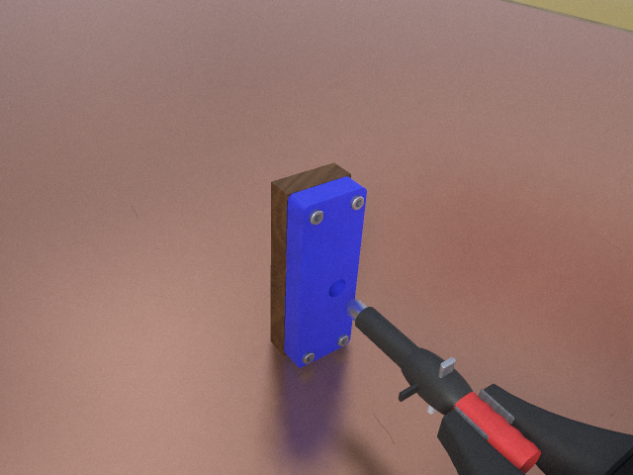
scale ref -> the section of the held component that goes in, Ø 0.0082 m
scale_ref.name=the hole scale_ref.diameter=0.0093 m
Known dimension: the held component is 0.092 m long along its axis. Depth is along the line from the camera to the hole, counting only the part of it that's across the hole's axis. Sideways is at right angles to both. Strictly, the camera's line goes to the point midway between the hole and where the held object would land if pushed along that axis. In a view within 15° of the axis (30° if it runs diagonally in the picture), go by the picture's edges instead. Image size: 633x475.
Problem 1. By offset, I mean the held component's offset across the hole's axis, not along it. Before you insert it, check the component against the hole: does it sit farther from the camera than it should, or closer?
Closer
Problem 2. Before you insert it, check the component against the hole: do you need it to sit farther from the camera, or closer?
Farther
